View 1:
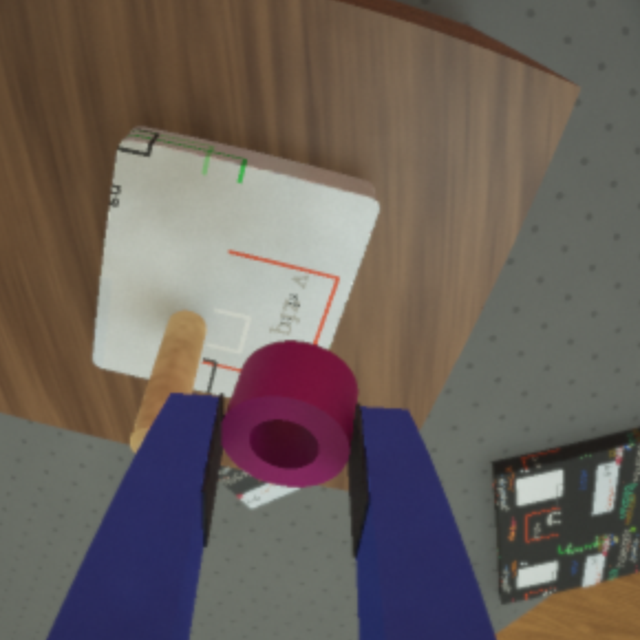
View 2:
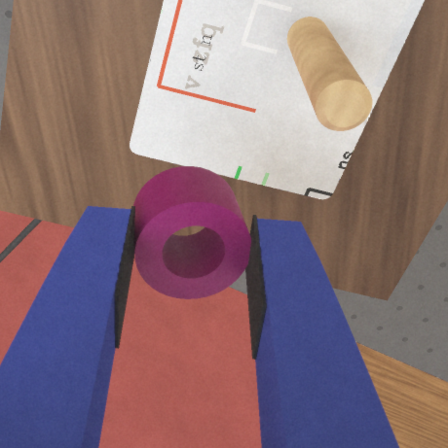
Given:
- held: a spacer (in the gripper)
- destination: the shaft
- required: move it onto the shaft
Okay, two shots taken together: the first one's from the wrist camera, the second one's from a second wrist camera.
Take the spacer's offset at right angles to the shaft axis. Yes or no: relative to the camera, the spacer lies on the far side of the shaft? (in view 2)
Yes

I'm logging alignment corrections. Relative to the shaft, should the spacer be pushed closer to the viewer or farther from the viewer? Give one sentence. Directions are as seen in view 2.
It should be pushed closer to the viewer.

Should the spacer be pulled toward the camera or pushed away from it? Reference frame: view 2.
pulled

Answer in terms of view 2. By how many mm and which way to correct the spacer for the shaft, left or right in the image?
31.2 mm right

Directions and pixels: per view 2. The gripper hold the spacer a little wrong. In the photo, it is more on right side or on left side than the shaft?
Left side

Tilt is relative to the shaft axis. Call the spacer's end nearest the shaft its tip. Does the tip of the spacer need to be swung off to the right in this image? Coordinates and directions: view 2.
Yes.

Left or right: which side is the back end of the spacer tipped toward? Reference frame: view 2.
Right
